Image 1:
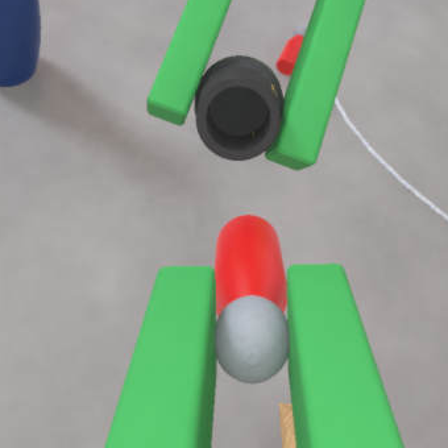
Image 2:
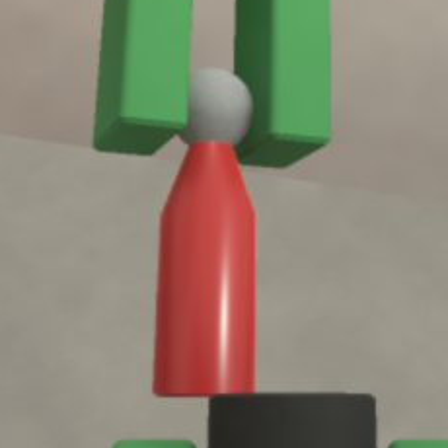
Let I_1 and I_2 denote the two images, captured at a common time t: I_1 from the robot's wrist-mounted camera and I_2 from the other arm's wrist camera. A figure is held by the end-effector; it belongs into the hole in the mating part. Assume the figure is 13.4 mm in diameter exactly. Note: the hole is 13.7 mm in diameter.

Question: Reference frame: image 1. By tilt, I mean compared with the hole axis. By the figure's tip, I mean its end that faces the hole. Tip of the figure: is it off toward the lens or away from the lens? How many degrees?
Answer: Away from the lens, 2°
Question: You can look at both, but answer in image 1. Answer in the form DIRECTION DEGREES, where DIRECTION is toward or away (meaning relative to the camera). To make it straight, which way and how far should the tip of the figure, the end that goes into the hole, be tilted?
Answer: toward 2
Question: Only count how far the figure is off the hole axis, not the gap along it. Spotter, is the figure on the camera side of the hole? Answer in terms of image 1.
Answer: No
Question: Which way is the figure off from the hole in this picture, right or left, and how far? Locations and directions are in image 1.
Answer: Right, 2.5 mm
